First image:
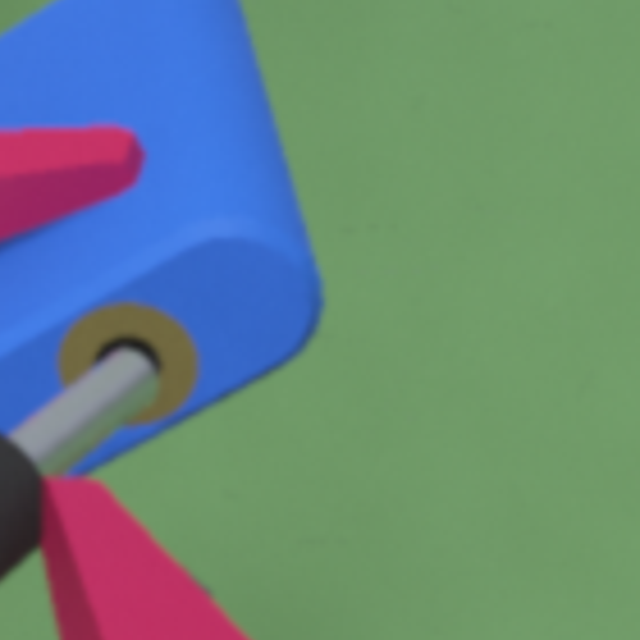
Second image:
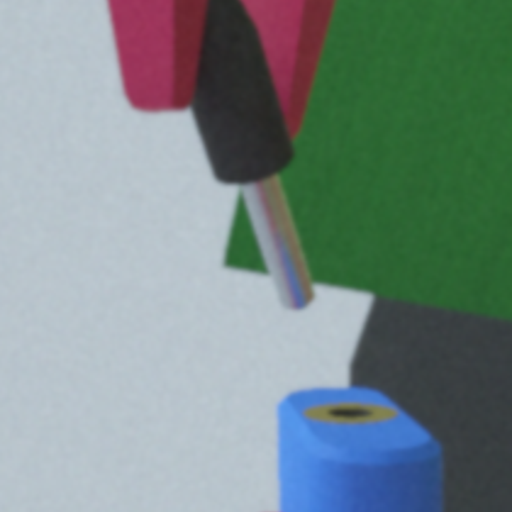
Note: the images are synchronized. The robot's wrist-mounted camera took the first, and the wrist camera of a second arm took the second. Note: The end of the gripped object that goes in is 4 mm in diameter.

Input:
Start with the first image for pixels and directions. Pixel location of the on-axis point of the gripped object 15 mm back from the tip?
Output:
[16, 470]
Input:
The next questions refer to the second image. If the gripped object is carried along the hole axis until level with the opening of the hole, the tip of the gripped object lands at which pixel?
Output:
[300, 408]
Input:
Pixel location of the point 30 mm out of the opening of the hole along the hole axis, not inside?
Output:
[345, 130]
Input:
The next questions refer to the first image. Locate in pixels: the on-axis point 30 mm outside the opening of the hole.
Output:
[152, 615]
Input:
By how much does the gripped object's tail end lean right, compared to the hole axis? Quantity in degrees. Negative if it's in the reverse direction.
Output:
-31
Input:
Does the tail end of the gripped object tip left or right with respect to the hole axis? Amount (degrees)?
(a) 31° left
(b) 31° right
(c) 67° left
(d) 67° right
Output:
a
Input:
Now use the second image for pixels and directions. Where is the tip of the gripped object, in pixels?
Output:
[298, 302]
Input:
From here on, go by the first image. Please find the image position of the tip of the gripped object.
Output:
[136, 374]
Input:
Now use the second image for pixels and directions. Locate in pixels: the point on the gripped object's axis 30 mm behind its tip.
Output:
[219, 56]
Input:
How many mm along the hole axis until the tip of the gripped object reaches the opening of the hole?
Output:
11.6 mm
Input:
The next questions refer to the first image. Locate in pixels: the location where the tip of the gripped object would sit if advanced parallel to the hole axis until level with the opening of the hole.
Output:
[127, 293]
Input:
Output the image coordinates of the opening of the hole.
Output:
[127, 364]
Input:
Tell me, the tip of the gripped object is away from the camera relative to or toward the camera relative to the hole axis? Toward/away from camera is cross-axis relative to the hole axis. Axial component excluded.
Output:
Toward
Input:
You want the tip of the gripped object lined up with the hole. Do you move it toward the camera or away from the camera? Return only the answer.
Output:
Away
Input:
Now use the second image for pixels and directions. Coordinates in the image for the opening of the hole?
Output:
[350, 413]
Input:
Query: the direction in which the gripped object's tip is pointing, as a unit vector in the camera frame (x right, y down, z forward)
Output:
[0.28, 0.83, 0.48]
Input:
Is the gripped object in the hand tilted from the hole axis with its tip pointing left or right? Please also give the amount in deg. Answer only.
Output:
Right, 13°
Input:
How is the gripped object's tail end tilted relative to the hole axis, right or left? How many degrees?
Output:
Left, 13°
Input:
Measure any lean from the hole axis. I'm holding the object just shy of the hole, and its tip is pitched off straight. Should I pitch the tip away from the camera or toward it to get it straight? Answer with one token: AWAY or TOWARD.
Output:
TOWARD
